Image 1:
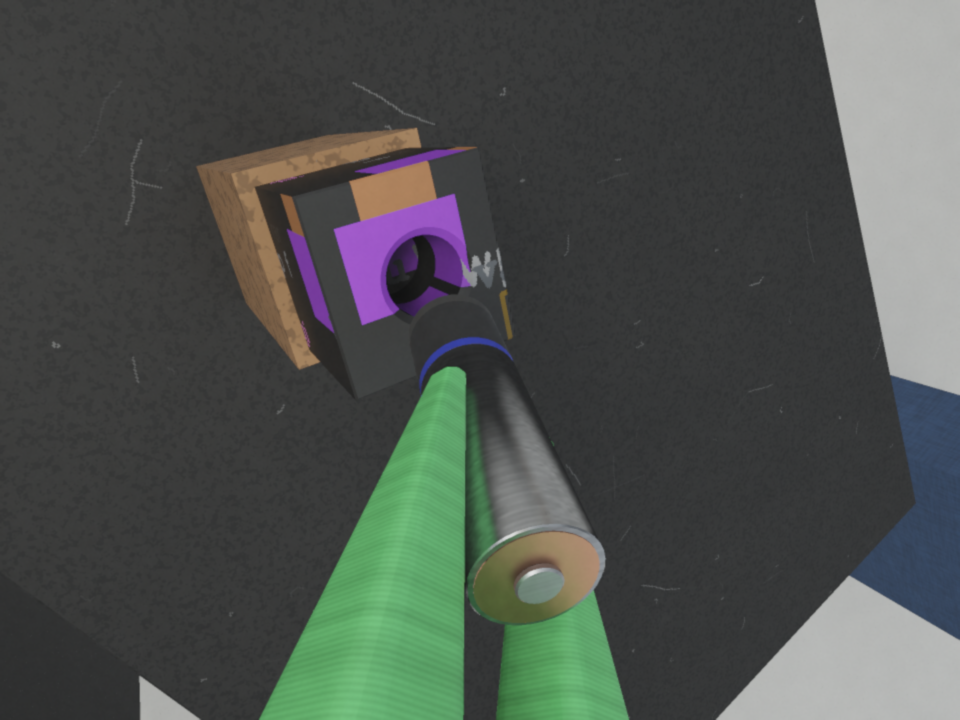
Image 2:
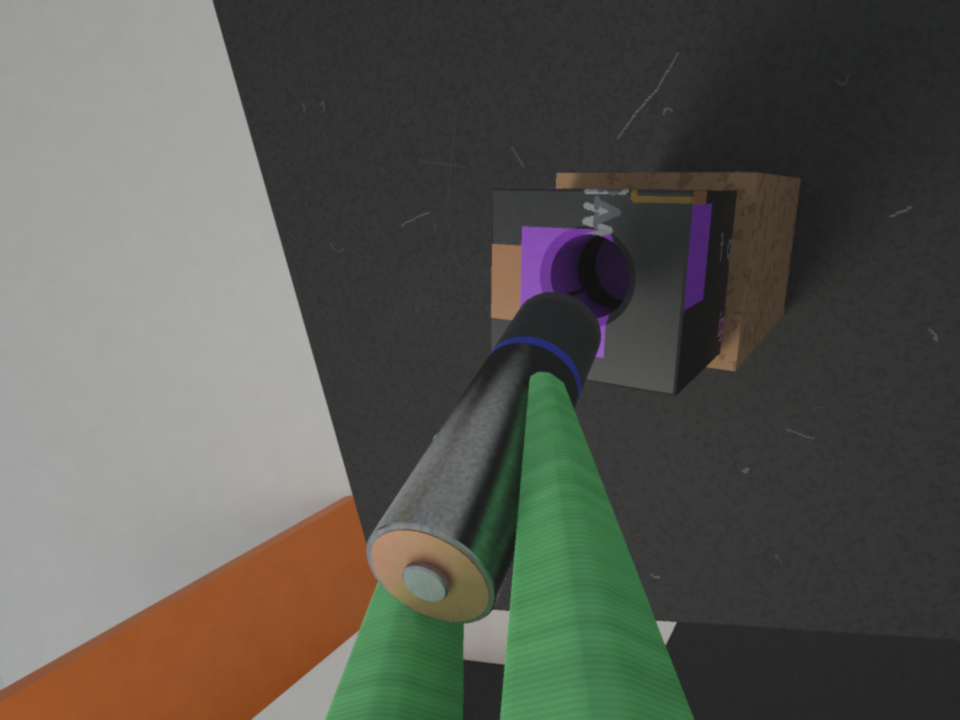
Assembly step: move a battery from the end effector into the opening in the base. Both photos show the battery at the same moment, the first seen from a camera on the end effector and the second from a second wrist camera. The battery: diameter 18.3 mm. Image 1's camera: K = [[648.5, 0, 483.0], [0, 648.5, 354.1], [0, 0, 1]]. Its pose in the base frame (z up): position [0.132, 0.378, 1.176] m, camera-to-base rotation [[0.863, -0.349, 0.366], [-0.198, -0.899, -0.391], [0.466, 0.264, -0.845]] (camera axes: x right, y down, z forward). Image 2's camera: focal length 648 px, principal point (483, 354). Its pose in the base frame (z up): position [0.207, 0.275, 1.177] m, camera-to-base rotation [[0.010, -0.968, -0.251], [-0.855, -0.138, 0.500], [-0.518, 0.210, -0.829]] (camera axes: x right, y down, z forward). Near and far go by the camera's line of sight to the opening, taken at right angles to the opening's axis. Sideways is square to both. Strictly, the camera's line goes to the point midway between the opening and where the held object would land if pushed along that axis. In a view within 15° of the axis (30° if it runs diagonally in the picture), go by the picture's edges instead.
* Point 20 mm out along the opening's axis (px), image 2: (549, 288)
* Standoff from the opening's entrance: 26.6 mm
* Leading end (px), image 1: (451, 333)
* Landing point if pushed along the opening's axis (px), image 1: (405, 307)
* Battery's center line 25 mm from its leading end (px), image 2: (521, 399)
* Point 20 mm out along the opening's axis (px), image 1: (464, 292)
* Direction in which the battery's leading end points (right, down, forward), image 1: [-0.21, -0.51, 0.84]
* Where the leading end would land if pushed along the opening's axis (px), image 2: (604, 311)
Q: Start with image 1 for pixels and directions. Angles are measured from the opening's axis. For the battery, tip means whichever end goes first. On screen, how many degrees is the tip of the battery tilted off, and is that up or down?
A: 19°, up
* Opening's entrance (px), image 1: (428, 277)
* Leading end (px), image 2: (557, 330)
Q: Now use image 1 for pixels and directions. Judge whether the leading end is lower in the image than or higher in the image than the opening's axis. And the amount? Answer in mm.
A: 8.9 mm lower
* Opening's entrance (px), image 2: (585, 278)
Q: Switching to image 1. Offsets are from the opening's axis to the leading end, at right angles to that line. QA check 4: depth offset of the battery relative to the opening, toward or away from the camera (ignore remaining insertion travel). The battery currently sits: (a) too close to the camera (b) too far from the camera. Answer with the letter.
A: a
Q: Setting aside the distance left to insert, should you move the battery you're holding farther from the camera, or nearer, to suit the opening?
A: Farther
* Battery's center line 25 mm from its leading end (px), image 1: (475, 400)
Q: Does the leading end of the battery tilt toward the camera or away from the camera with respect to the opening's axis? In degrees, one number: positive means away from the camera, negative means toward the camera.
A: 7
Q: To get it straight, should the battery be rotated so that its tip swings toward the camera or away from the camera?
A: Toward the camera
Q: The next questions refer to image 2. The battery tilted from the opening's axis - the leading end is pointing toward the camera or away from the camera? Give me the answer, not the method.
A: Away
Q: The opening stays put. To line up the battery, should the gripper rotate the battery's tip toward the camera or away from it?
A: Rotate the tip 2° toward the camera.
